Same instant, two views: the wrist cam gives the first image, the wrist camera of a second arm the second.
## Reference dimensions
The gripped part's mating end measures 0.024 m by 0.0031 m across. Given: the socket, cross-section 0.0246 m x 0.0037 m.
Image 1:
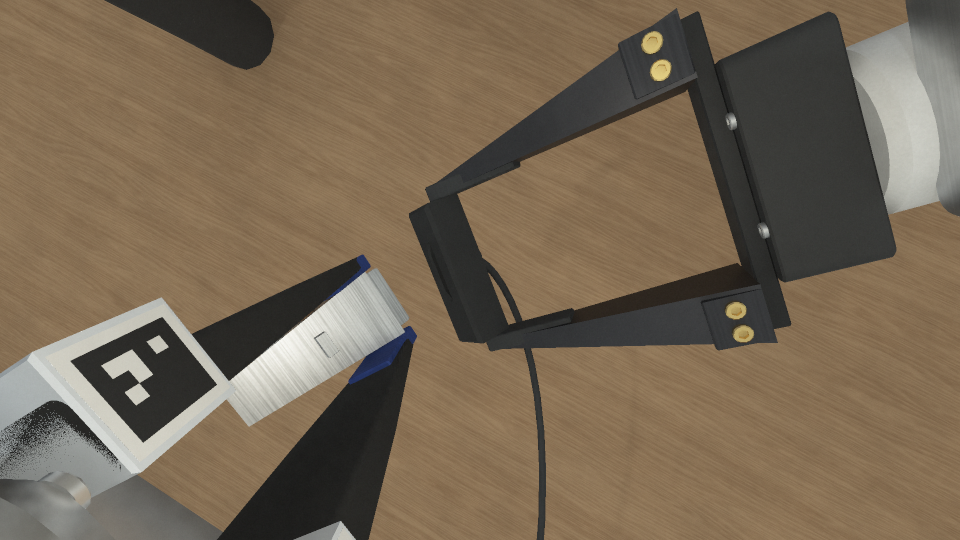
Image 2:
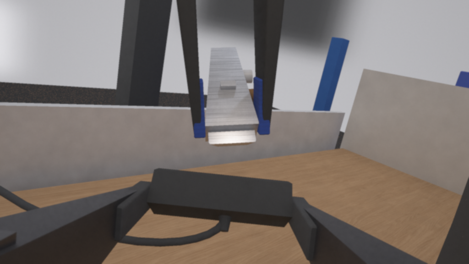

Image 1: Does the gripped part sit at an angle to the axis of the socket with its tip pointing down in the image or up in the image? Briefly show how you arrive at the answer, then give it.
Tip at [392, 293]
50 mm back along its center line: [271, 379]
If it were straight, that would be at [256, 355]
The difference has a component of 27.8 px down in the image
At about 3.09 px/mm, that's 27.8 / 3.09 = 9.0 mm
Its back end leans asin(9.0 / 50) = 10° that way, so its tip points up in the image
Answer: up
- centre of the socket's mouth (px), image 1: [438, 272]
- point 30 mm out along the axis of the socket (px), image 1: [373, 302]
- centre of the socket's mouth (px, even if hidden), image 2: [228, 182]
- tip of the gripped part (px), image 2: [232, 144]
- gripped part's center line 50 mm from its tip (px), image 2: [224, 68]
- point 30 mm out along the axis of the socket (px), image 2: [234, 127]
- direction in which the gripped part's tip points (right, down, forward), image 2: [0.09, 0.86, -0.50]
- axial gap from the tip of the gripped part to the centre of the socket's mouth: 21.1 mm
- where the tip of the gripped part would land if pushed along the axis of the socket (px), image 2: [228, 184]
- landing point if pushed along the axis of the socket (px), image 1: [436, 273]
